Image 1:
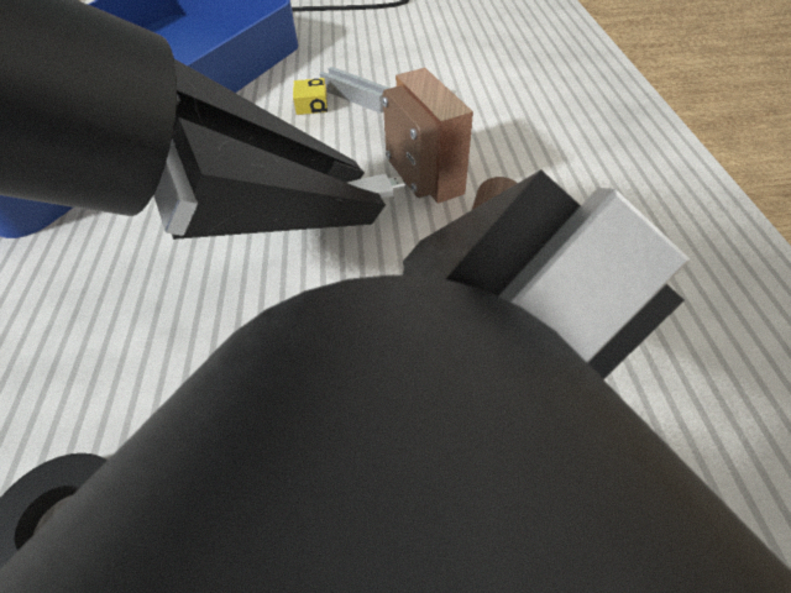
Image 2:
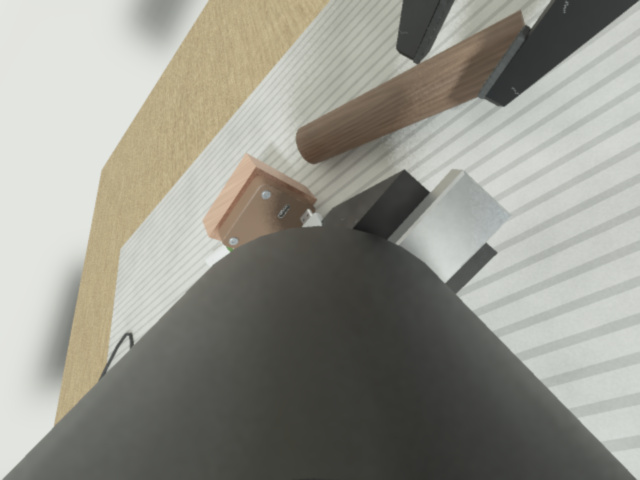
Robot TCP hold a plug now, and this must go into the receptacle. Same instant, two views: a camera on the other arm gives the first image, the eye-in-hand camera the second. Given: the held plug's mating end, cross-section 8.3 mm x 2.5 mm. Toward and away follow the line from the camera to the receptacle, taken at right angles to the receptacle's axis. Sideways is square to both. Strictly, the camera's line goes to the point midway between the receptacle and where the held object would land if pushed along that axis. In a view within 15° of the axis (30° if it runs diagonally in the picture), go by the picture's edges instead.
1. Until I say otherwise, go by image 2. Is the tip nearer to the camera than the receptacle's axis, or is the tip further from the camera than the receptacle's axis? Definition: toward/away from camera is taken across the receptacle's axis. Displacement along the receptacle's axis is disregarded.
Further
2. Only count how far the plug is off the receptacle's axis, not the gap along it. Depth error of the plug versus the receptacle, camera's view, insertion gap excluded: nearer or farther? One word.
farther
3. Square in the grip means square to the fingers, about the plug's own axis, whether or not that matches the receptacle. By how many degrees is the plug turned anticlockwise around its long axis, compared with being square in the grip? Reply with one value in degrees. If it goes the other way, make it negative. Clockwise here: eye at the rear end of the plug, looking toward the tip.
6
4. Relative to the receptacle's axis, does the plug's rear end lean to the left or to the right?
Left
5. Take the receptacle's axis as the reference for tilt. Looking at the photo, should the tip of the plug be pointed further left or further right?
It should be pointed further left.
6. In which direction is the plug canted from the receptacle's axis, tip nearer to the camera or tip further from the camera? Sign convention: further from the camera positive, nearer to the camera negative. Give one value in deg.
-3
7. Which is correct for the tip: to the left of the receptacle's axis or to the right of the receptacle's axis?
Right
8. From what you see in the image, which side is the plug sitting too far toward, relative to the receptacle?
The right
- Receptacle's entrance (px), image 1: (410, 158)
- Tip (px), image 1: (402, 181)
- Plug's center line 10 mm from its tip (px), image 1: (383, 185)
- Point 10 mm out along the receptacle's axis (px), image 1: (393, 163)
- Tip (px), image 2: (305, 214)
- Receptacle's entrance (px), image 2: (284, 211)
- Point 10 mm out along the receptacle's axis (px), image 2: (291, 221)
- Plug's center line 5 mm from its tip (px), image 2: (308, 220)
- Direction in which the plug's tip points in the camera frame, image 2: [-0.39, -0.69, 0.61]
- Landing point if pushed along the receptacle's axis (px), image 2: (299, 206)
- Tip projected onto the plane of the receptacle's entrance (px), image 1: (416, 177)
